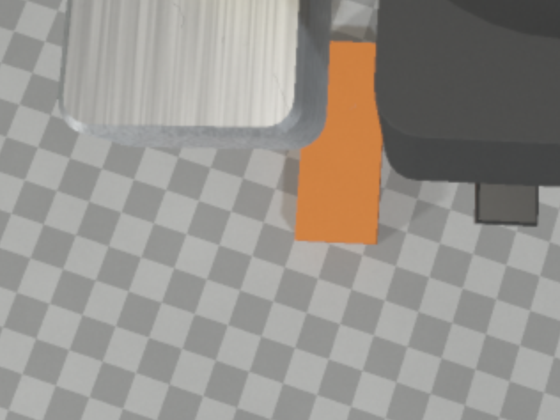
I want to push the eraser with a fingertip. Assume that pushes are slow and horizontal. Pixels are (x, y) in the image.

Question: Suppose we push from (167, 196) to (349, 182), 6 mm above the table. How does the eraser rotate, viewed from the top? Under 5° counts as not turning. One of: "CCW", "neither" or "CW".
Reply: CCW
